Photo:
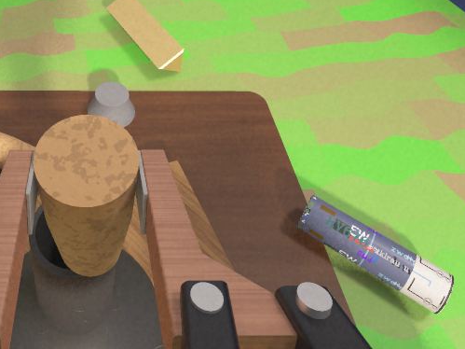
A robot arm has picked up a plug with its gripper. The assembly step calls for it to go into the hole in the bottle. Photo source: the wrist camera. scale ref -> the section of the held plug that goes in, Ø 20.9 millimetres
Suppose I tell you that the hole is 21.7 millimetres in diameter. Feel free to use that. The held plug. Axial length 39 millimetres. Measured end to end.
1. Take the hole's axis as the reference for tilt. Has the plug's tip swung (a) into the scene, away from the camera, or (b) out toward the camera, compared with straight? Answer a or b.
a
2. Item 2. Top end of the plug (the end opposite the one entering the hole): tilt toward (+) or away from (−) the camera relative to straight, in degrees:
2.3°
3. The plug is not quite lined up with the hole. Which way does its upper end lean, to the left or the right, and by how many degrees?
To the left, 1.7°
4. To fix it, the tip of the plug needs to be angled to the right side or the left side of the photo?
It needs to be angled to the left side.
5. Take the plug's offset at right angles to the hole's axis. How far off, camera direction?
8.2 mm too close to the camera.
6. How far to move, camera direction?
8.2 mm away from the camera.
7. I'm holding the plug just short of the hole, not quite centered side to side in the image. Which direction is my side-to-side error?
Rightward.
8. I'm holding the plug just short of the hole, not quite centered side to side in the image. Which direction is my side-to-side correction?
Leftward.
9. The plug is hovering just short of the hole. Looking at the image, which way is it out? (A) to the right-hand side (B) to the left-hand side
A
